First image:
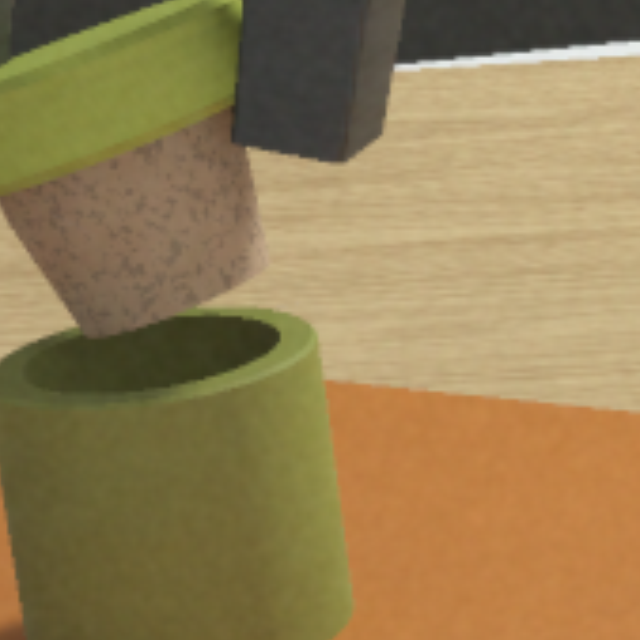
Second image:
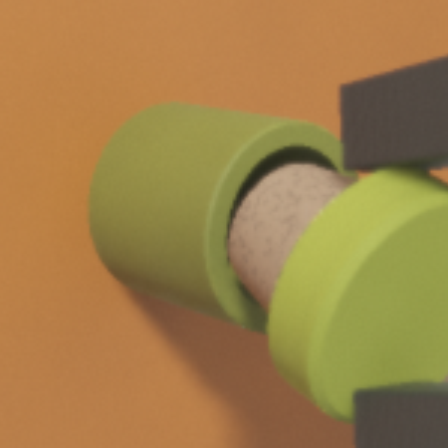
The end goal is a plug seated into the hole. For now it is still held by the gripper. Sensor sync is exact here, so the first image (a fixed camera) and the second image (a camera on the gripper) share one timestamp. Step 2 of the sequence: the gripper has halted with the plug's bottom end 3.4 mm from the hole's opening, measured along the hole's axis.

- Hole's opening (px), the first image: (152, 353)
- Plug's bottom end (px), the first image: (178, 298)
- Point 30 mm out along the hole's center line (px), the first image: (100, 6)
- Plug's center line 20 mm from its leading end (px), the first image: (86, 82)
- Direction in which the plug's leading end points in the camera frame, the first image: [0.34, 0.92, 0.20]
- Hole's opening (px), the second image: (290, 228)
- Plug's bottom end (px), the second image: (283, 226)
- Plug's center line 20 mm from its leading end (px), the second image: (394, 301)
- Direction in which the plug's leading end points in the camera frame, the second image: [-0.58, -0.42, 0.70]
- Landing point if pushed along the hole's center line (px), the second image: (264, 221)
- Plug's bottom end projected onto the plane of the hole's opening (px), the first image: (183, 336)

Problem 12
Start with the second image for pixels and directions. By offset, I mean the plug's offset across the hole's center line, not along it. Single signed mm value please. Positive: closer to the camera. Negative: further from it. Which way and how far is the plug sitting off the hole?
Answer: 4.8

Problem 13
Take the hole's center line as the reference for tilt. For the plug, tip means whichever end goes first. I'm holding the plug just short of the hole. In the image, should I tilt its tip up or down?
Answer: Down

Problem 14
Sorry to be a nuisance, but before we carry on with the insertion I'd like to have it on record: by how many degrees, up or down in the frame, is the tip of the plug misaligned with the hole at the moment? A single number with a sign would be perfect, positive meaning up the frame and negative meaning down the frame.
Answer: +15°
